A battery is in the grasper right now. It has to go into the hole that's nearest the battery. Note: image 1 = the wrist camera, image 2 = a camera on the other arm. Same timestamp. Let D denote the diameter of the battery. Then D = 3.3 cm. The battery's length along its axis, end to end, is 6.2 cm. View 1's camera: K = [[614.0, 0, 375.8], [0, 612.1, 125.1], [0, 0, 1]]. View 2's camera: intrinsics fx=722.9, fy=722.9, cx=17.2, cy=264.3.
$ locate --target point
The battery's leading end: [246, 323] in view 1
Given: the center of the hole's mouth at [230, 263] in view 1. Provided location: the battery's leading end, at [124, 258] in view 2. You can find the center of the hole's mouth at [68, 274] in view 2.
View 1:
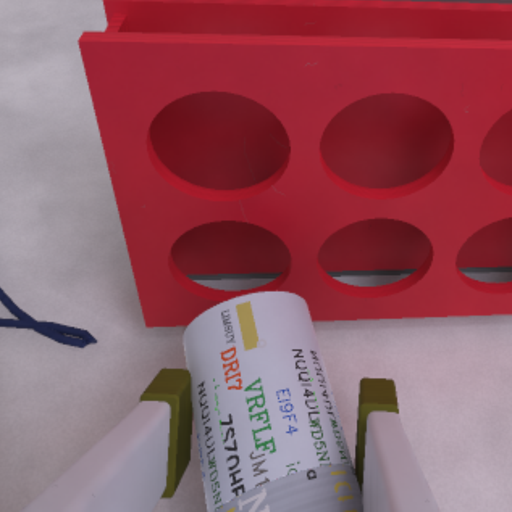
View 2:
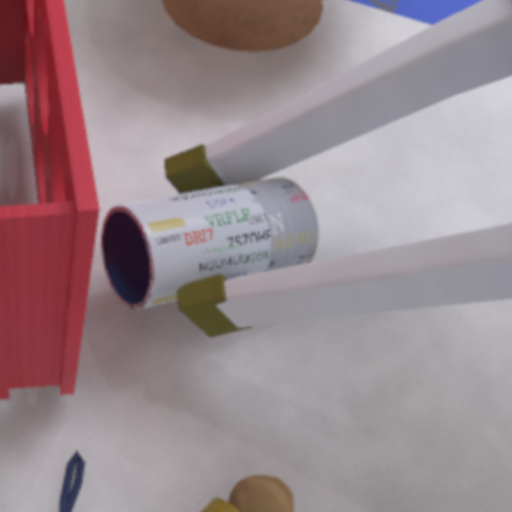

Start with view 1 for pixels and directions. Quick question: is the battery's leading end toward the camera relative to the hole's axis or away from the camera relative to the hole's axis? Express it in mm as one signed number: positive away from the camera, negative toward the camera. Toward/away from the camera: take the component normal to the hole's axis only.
+1.9
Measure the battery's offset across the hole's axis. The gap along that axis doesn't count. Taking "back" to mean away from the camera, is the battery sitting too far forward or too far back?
too far back
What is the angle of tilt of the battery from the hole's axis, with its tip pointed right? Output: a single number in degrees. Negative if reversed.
-16
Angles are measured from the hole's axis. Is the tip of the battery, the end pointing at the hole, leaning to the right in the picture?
No
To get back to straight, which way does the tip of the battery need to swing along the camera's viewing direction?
Away from the camera
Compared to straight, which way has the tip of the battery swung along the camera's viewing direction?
Toward the camera
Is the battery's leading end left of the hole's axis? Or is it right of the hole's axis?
Right
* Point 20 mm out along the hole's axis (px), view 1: [223, 322]
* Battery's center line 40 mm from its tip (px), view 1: [281, 484]
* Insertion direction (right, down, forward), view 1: [-0.10, -0.59, 0.80]
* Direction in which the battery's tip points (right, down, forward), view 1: [-0.33, -0.72, 0.61]
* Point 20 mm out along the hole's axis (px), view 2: [133, 269]
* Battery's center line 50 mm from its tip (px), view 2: [257, 230]
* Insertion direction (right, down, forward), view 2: [-1.00, 0.08, -0.03]
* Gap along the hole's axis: 18.5 mm
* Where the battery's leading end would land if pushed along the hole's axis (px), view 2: [65, 262]
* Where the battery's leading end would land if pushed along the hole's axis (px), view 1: [251, 269]
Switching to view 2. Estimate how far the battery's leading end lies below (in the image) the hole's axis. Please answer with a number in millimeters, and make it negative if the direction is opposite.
-3.6
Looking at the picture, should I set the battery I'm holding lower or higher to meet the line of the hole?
lower
